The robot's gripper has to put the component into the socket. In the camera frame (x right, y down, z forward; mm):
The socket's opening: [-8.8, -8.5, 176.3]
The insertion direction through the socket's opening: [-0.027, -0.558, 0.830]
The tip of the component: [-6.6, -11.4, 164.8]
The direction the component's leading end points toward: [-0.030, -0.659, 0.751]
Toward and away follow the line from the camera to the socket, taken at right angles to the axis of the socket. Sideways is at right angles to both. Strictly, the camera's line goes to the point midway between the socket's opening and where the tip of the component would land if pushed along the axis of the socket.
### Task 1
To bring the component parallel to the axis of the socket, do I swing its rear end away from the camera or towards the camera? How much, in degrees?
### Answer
towards, 7 deg
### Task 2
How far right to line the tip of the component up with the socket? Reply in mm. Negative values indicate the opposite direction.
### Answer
-2
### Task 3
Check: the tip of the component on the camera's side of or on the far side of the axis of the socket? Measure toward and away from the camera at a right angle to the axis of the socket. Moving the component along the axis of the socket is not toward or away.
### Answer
camera's side
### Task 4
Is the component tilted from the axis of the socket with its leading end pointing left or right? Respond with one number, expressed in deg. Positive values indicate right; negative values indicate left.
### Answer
-1
